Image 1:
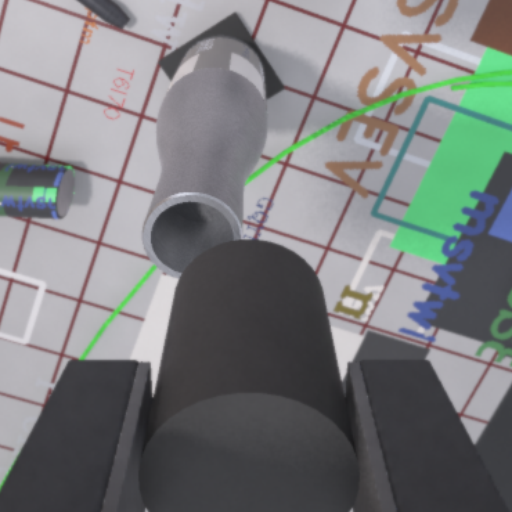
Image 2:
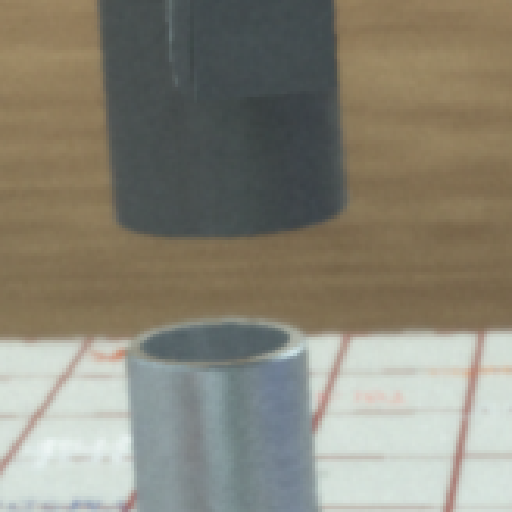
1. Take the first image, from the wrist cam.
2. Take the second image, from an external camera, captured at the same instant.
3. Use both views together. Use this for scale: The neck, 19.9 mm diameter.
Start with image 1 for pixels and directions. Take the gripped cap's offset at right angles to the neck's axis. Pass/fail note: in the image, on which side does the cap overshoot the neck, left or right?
Right
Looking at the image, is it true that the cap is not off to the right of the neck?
No
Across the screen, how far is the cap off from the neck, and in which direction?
11.1 mm to the right
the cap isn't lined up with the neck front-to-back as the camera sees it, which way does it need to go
back, away from the camera
